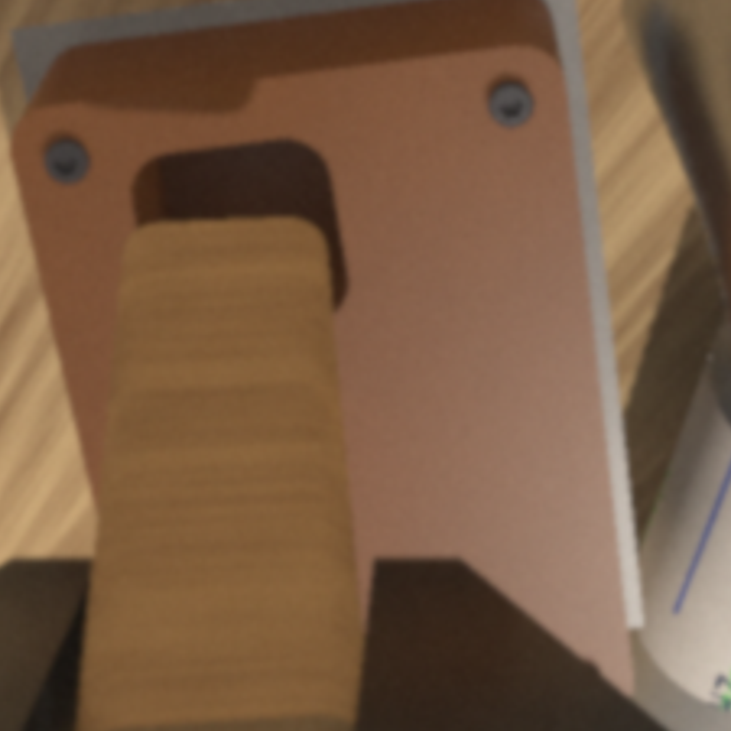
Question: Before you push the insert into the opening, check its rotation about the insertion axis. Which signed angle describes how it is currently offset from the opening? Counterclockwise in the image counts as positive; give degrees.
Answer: -7.3°

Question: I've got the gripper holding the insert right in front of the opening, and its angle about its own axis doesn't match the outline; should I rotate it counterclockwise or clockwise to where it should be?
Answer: Rotate it 7.3° counterclockwise.

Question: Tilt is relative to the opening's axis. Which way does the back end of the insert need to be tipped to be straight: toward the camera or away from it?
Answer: The back end needs to be tipped toward the camera.

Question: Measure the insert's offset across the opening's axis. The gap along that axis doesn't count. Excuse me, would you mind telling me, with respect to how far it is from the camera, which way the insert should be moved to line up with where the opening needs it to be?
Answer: Farther from the camera

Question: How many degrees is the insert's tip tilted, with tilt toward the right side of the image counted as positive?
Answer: -6.0°
